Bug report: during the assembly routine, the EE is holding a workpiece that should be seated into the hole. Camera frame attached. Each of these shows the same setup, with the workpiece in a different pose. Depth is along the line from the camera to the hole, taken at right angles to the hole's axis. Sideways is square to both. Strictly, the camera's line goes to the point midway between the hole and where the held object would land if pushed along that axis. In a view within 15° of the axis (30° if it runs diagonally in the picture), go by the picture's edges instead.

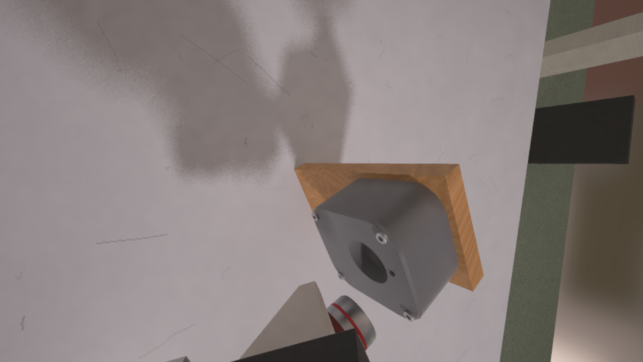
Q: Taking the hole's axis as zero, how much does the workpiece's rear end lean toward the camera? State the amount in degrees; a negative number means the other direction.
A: -1

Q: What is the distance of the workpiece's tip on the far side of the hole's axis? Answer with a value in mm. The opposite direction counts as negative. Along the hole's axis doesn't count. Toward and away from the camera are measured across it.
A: 1
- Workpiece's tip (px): (358, 316)
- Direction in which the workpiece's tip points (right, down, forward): [0.77, -0.44, 0.46]

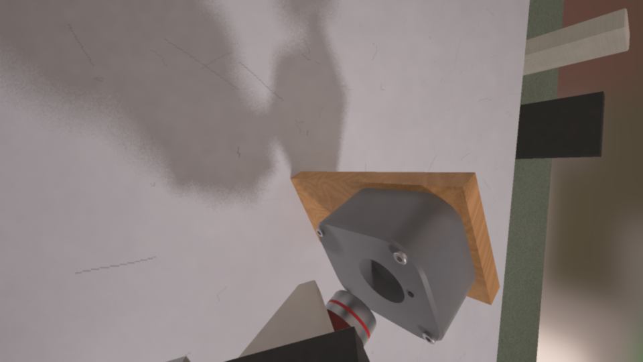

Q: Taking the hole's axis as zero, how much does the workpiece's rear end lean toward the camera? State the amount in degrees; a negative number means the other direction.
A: 2

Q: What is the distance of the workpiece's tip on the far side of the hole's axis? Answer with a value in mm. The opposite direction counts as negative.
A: 4
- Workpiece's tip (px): (355, 307)
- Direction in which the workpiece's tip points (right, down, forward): [0.63, -0.51, 0.58]

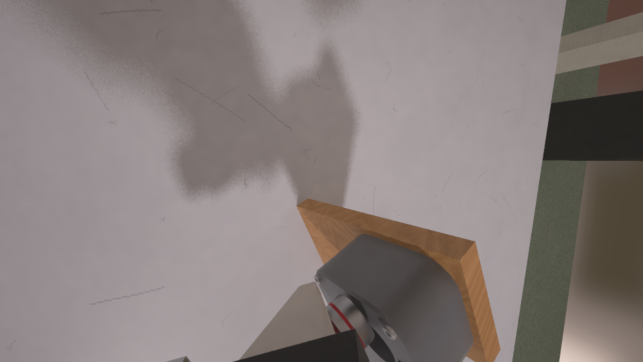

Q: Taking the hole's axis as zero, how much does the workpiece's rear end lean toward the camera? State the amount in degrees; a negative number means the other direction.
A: -5

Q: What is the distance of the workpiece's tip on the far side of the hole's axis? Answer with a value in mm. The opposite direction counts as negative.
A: -11
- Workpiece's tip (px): (356, 314)
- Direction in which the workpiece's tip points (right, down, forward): [0.77, -0.51, 0.38]

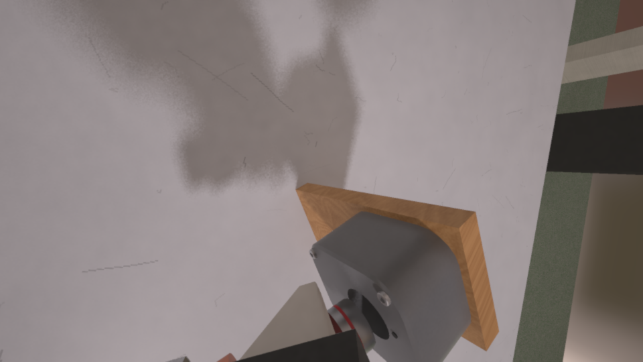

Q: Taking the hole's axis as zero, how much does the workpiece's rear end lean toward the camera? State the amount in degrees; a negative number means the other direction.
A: -1

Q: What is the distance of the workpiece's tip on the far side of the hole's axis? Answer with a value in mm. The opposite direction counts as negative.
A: 0
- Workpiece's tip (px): (359, 321)
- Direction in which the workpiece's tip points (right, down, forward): [0.84, -0.37, 0.40]

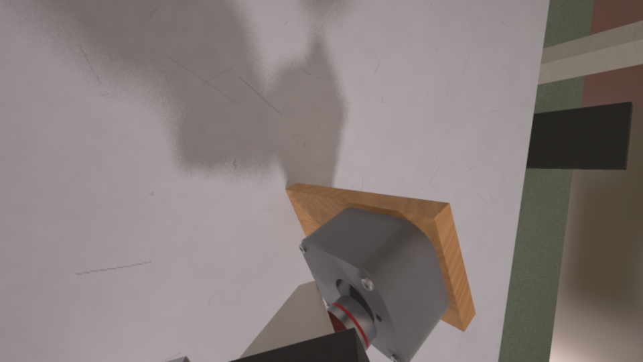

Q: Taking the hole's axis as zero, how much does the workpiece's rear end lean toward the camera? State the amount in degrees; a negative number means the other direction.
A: 2

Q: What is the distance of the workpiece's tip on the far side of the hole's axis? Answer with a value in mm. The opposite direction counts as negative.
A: -4
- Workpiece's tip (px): (358, 315)
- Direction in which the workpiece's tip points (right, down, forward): [0.75, -0.42, 0.51]

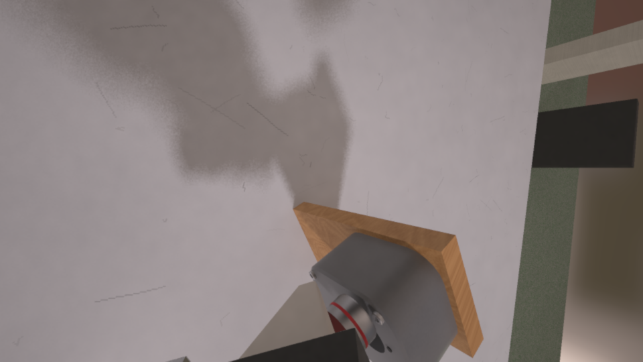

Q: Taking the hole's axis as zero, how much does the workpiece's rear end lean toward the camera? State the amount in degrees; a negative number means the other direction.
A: 0

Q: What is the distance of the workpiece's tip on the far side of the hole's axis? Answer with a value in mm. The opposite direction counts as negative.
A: -14
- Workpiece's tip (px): (357, 314)
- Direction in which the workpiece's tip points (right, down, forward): [0.74, -0.46, 0.49]

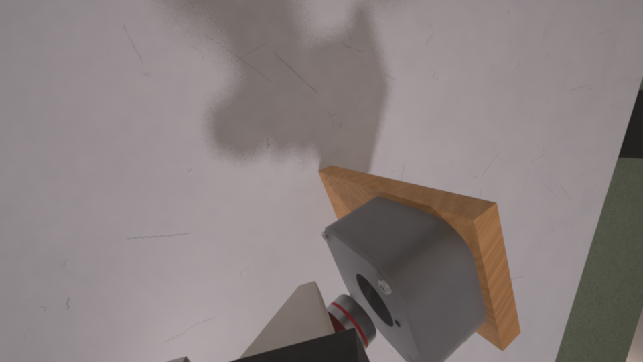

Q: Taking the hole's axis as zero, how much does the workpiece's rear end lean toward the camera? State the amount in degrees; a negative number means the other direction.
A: 8

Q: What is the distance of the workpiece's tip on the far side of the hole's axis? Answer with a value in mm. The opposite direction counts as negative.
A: 3
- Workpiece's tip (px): (357, 314)
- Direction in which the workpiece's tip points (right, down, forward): [0.74, -0.46, 0.49]

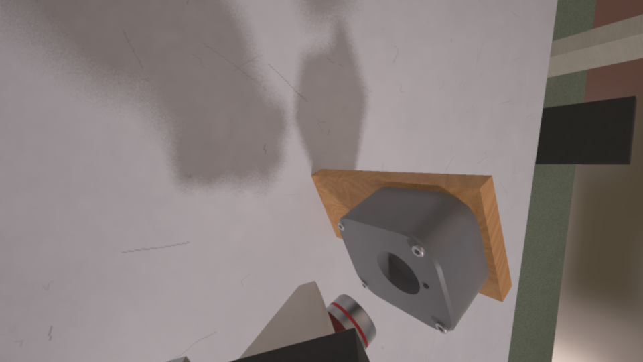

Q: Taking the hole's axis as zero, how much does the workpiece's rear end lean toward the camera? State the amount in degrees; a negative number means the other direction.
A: 0

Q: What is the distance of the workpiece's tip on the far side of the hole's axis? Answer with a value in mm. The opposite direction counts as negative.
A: 0
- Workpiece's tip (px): (357, 314)
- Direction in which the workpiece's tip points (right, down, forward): [0.74, -0.46, 0.49]
